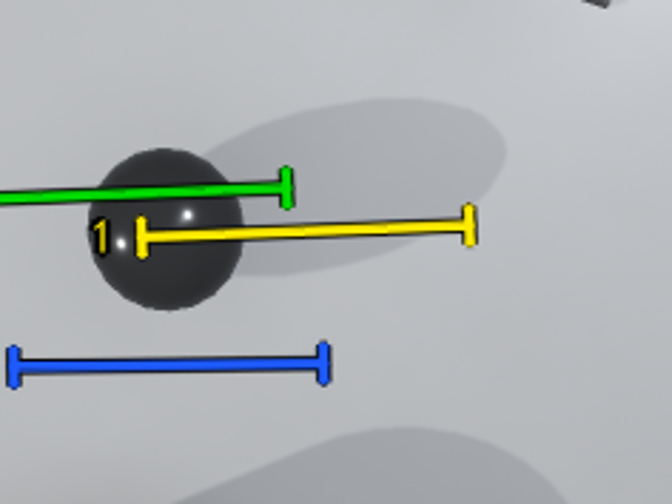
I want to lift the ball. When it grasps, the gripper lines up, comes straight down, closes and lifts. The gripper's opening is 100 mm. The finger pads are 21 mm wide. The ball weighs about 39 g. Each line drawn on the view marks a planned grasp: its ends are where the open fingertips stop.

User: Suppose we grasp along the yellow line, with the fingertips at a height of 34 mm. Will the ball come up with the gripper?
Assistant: No
